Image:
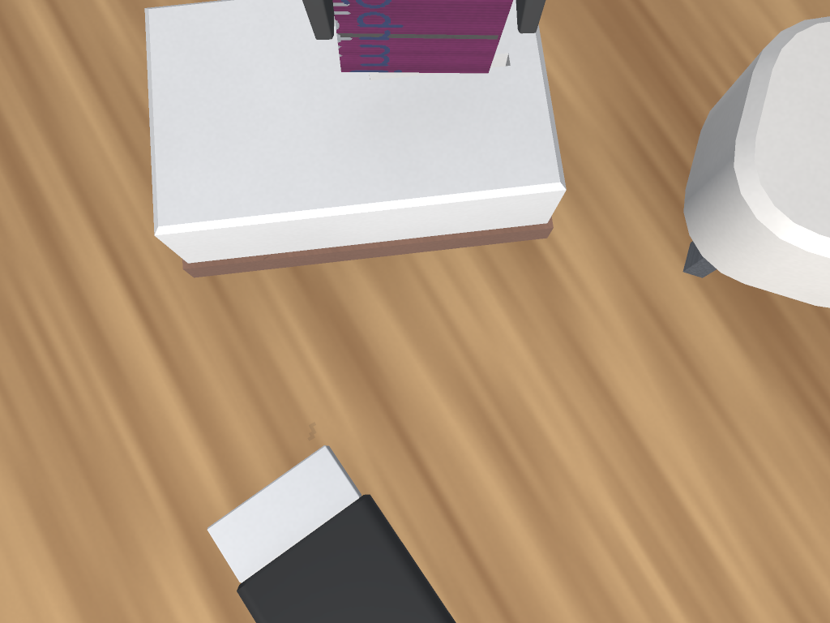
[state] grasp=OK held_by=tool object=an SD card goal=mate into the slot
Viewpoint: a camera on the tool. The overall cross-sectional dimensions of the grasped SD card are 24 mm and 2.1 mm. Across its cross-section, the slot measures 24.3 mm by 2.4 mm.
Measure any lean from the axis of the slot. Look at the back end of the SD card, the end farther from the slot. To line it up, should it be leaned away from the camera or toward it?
Away
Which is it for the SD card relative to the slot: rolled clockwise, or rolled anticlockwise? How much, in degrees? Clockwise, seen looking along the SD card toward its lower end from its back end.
clockwise, 6°
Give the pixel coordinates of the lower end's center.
(415, 67)
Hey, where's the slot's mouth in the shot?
(439, 66)
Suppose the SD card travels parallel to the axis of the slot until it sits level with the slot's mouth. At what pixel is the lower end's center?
(415, 84)
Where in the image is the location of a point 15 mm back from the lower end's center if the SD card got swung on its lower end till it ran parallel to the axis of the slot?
(414, 9)
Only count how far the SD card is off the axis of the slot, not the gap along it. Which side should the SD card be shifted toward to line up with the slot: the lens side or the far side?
the far side
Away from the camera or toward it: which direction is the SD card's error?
Toward the camera.
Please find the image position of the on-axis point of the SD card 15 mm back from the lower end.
(420, 17)
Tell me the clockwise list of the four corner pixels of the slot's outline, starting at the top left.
(368, 67), (508, 52), (510, 65), (369, 80)
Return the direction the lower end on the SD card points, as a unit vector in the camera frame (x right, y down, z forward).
[-0.05, 0.12, 0.99]
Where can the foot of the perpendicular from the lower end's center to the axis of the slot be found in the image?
(440, 48)
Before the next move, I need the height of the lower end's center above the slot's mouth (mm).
5.6 mm
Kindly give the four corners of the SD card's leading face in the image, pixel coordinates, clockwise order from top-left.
(341, 60), (487, 61), (488, 74), (341, 72)
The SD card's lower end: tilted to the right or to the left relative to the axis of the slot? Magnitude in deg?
left, 3°
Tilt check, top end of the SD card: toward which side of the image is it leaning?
Right
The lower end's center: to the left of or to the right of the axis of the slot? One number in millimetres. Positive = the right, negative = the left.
-4.1
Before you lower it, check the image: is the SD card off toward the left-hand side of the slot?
Yes
